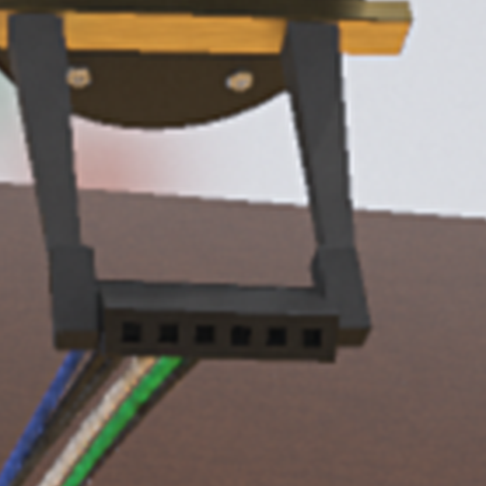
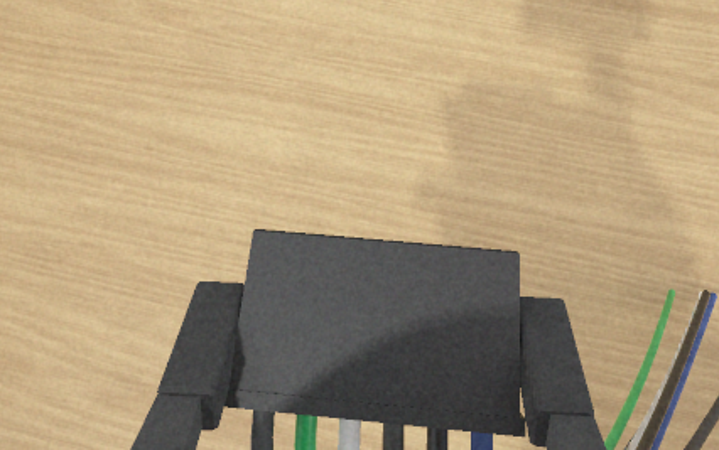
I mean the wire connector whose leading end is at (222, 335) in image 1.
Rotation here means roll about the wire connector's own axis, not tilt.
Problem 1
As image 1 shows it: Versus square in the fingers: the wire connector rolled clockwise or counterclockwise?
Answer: clockwise
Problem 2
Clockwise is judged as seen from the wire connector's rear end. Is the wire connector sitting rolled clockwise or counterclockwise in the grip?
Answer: counterclockwise
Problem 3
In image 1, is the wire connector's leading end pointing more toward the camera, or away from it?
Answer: toward
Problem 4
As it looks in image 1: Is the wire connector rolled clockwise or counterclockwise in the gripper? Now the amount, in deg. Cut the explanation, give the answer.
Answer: clockwise, 2.1 degrees
